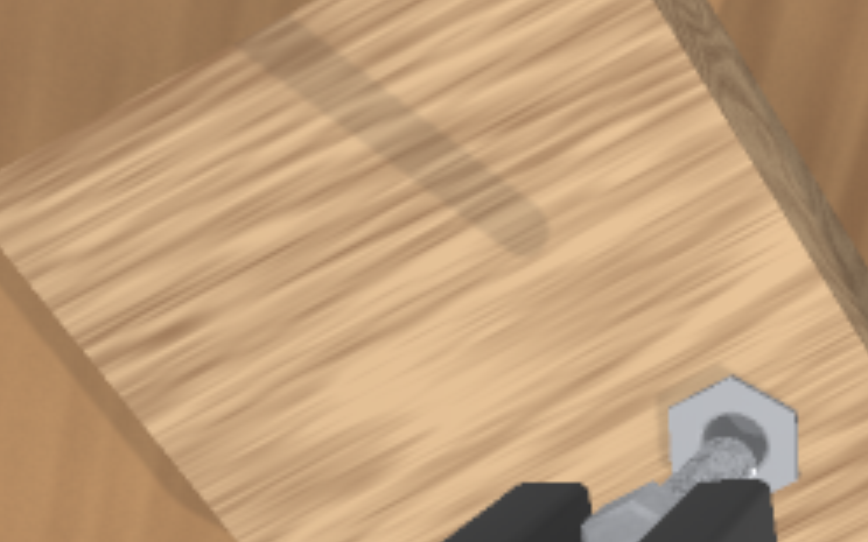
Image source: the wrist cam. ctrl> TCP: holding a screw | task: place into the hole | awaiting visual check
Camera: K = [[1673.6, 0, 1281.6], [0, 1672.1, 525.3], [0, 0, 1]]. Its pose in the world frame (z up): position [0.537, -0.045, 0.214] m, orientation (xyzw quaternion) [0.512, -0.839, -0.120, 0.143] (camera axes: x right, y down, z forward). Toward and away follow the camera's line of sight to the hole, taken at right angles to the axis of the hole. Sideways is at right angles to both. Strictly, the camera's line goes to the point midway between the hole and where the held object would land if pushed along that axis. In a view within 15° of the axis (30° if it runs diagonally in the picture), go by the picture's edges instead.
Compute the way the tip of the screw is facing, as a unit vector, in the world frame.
[-0.05, -0.09, -0.99]
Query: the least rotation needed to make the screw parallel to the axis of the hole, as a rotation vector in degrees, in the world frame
[5, -3, 0]
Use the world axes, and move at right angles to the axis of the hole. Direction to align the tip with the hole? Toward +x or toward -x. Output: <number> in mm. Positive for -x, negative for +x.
1.5
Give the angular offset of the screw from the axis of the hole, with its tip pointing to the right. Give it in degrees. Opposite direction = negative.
5
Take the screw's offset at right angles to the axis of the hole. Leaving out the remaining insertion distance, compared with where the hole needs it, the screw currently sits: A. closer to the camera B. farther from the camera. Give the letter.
A
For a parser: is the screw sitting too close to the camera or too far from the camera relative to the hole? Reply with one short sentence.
It is too close to the camera.
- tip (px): (728, 462)
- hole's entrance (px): (733, 445)
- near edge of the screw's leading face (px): (741, 440)
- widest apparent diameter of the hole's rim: 66 px
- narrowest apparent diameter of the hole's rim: 59 px
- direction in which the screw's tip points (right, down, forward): [-0.01, -0.34, 0.94]
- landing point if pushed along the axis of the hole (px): (753, 420)
